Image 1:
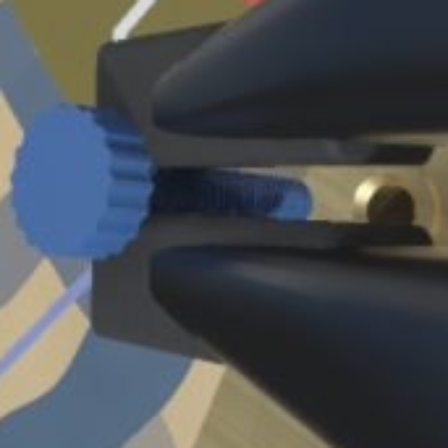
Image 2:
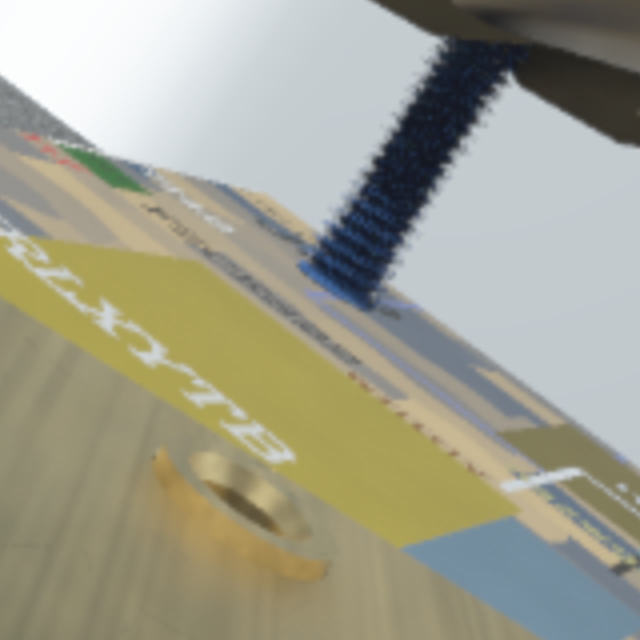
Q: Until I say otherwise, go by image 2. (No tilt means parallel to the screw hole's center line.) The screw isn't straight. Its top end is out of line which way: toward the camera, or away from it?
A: away
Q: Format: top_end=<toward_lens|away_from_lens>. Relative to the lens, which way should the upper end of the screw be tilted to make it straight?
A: top_end=toward_lens
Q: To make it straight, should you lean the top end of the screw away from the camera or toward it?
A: toward
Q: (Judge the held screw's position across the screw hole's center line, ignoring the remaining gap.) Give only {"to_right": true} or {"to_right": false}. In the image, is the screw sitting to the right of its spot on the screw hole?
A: {"to_right": false}
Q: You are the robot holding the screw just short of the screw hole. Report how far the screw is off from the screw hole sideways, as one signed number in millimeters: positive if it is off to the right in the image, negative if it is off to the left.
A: -2.2 mm
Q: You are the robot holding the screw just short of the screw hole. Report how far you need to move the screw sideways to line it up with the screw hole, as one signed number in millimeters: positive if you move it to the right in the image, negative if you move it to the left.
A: +2.2 mm
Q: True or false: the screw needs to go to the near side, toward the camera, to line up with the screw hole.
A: True
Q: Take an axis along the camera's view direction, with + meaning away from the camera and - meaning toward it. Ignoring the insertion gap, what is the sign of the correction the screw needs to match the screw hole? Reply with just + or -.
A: -
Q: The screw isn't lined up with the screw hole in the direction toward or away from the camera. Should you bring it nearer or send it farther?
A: Nearer
